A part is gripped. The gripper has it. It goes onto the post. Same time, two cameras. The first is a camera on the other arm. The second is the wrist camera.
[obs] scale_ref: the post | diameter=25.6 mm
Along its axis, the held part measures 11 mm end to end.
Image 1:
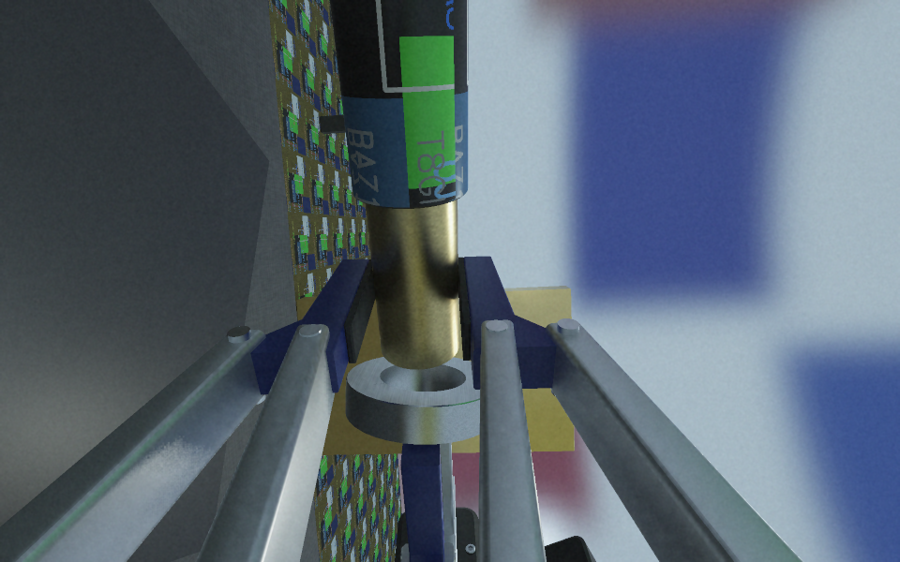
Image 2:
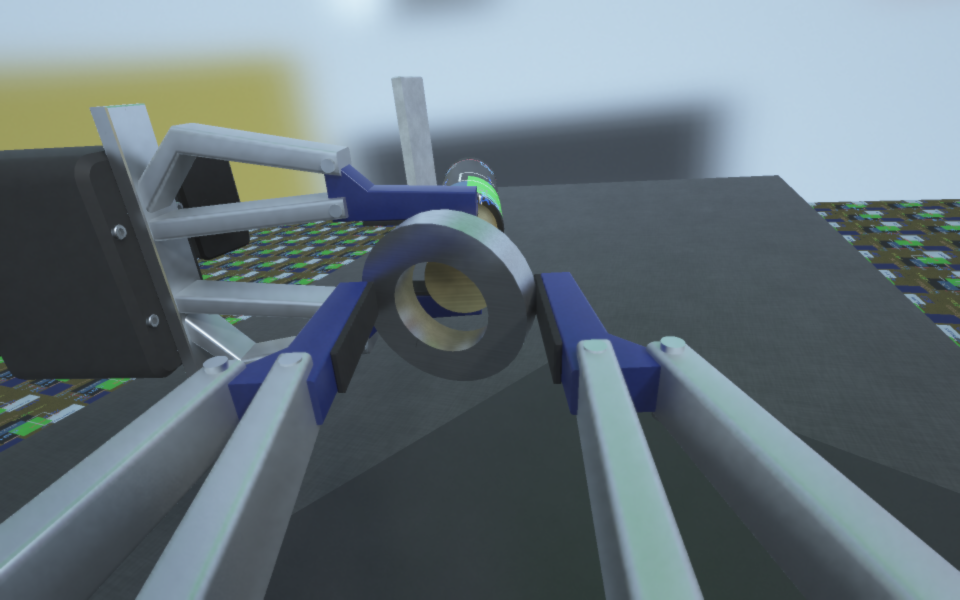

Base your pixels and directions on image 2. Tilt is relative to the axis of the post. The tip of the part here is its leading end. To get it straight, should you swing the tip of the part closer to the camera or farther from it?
farther
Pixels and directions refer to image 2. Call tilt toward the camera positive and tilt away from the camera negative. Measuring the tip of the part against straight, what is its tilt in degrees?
+7°
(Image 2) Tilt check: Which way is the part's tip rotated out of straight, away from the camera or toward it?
The tip is rotated 7° toward the camera.
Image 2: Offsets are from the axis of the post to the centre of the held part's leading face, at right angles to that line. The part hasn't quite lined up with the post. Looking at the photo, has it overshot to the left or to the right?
It has overshot to the left.
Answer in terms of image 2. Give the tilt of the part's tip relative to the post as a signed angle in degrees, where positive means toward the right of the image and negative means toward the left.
+20°
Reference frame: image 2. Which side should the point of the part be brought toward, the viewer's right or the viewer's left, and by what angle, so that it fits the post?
The viewer's left, 20°
